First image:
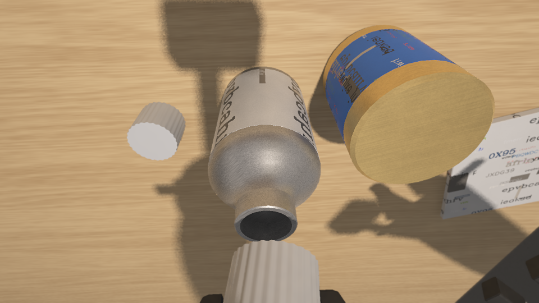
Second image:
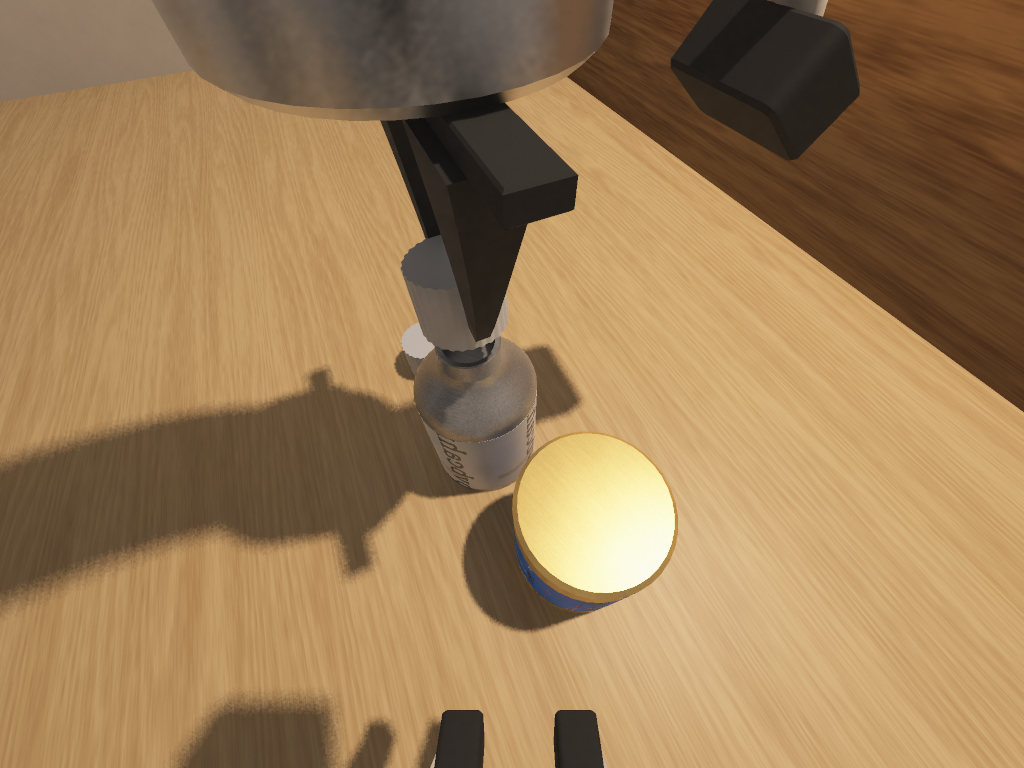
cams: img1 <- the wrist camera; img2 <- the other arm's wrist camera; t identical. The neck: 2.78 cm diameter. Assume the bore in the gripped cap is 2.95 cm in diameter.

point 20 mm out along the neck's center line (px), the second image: [461, 307]
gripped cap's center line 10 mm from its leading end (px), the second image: [460, 298]
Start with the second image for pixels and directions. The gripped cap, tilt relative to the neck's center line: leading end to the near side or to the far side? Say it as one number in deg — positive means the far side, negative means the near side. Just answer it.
-7
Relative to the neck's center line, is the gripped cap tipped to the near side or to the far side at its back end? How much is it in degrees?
7° to the far side
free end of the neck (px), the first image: [266, 226]
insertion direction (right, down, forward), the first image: [-0.03, -0.64, 0.77]
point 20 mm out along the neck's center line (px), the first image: [267, 272]
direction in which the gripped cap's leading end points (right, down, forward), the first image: [0.09, -0.64, 0.76]
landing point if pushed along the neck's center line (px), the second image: [470, 346]
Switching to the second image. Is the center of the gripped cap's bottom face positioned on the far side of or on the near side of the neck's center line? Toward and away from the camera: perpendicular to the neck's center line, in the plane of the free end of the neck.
near side
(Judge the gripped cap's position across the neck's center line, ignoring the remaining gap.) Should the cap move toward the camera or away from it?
away
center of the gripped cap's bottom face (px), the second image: [465, 319]
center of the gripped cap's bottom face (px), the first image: [275, 263]
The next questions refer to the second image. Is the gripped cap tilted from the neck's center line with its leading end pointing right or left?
right
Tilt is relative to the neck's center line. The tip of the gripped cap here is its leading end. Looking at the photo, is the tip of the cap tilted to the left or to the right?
To the right.
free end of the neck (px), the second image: [467, 341]
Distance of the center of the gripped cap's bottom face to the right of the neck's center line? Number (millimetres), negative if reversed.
+0.5
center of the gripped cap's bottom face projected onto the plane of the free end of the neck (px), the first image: [273, 226]
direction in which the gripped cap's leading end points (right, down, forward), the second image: [0.06, 0.65, 0.76]
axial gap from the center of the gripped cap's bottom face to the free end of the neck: 16.5 mm
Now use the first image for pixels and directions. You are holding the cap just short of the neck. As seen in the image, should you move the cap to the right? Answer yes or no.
No
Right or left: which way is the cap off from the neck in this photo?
It's off to the right.
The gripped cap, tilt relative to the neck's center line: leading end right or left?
right
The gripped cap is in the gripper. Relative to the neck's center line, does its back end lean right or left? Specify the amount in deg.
7° left
